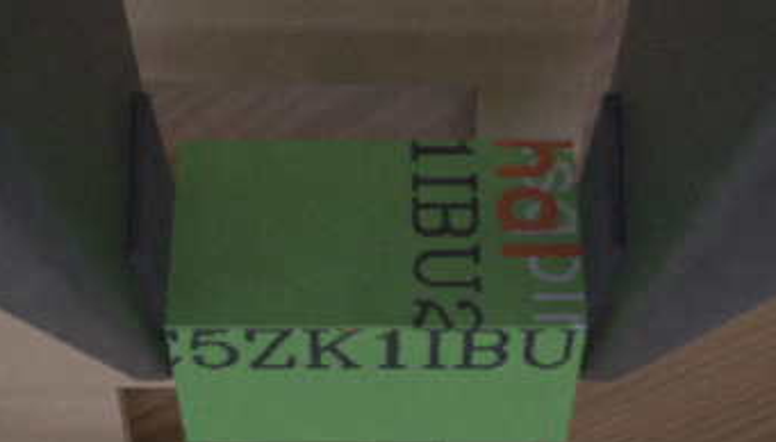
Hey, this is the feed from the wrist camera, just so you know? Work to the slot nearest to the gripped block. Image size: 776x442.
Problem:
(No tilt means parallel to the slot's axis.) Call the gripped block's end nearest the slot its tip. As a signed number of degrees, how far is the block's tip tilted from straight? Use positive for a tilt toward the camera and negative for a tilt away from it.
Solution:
+5°
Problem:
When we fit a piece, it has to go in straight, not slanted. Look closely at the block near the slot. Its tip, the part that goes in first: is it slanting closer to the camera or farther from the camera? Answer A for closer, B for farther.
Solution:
A
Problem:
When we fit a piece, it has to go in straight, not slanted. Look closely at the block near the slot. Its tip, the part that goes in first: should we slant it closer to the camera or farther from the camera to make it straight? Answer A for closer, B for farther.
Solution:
B
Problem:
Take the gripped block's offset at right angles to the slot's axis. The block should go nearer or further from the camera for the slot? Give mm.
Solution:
Further, 5.3 mm.
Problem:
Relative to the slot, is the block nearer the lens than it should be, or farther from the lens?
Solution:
Nearer
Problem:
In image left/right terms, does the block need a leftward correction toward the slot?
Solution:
Yes
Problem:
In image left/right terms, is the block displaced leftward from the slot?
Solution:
No
